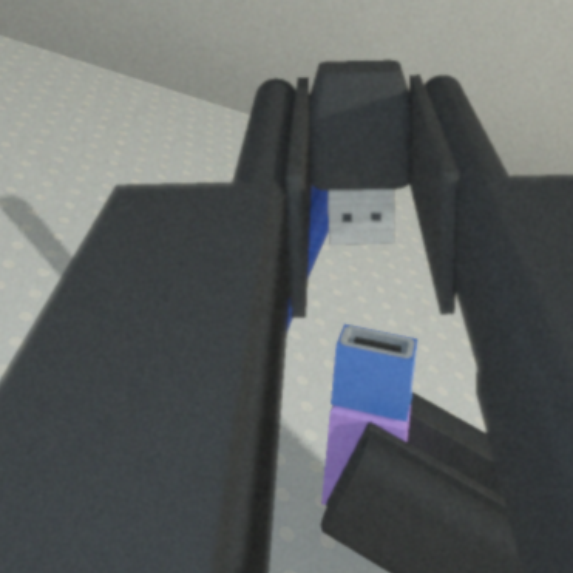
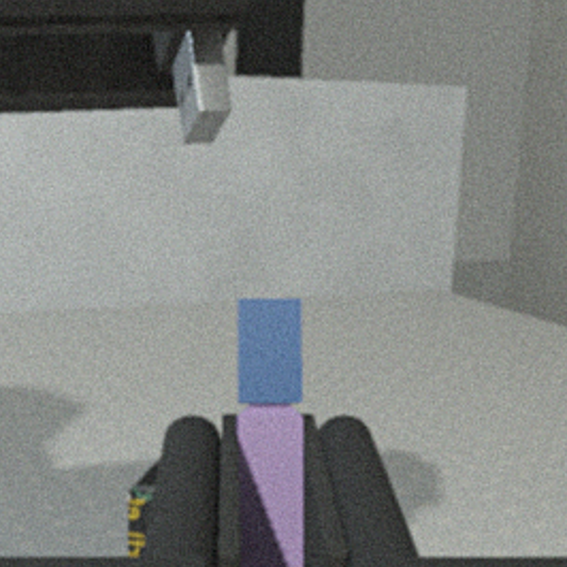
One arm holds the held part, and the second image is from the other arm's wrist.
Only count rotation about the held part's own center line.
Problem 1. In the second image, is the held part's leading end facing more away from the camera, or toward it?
Toward
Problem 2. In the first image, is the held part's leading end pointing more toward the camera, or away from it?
Away
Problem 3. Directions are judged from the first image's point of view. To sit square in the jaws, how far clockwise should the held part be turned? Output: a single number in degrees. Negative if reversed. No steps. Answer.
0
